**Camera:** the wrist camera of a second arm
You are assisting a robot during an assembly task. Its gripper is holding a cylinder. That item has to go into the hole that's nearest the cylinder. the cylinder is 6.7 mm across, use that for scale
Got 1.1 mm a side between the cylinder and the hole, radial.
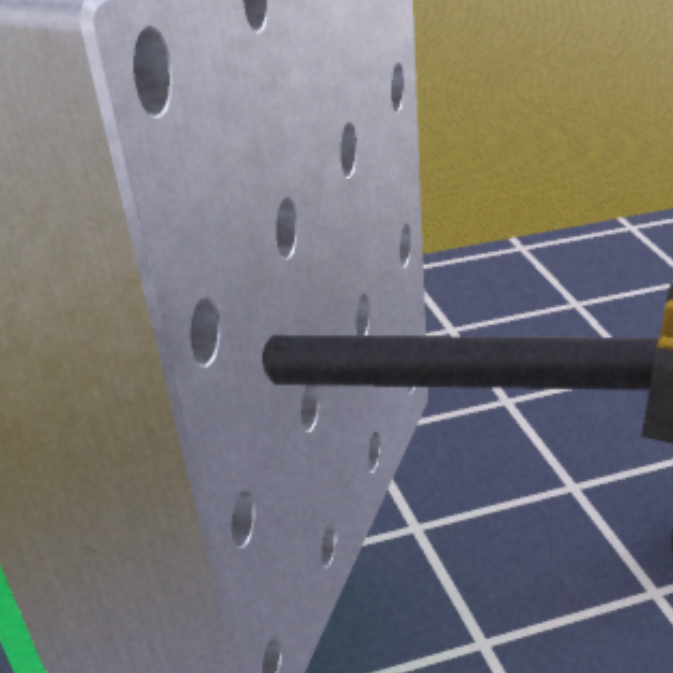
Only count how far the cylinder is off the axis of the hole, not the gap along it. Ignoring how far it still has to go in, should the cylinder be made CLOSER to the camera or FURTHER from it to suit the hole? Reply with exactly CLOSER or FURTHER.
CLOSER

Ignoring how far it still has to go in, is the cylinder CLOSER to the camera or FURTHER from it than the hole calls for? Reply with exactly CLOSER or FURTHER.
FURTHER

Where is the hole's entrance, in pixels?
(205, 332)

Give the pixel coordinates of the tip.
(268, 360)

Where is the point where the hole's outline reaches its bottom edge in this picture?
(204, 365)

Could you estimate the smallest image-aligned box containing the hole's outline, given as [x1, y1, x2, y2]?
[191, 298, 219, 365]

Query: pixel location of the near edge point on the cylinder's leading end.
(262, 359)

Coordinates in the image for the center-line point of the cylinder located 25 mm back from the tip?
(445, 361)

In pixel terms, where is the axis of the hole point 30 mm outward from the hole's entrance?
(417, 356)

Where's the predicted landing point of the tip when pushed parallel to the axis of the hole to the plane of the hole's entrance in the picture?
(209, 352)

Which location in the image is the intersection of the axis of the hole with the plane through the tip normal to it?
(265, 339)

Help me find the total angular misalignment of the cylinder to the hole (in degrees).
6
